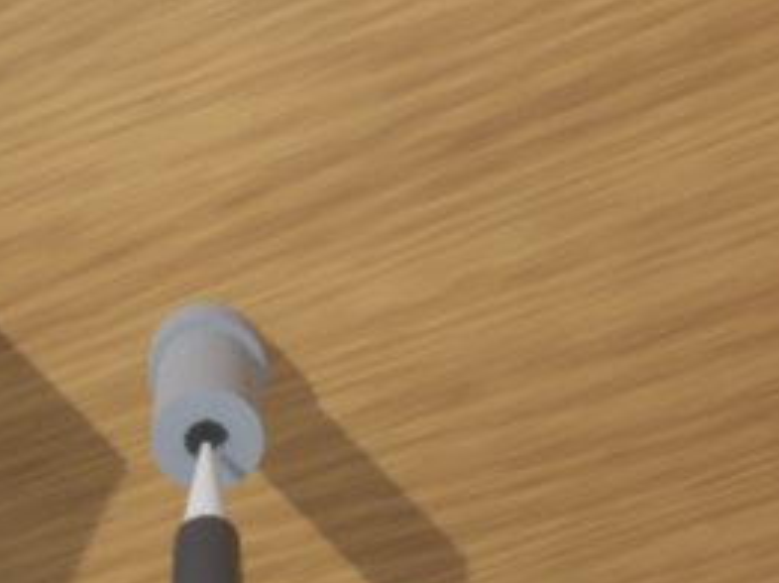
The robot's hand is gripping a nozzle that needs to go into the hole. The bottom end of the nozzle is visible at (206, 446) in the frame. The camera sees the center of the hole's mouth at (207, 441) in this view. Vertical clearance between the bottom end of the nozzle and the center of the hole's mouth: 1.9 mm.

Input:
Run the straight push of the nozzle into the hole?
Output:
Yes. It's lined up and straight, so guide it straight in.
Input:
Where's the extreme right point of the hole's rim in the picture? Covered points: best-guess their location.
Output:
(230, 441)
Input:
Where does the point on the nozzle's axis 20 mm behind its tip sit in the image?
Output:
(207, 510)
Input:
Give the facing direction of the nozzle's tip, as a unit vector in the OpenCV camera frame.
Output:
[0.00, -0.36, 0.93]
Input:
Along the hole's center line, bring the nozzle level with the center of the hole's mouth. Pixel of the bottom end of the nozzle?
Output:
(206, 441)
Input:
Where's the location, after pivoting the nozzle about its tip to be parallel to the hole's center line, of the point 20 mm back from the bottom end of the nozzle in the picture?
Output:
(206, 510)
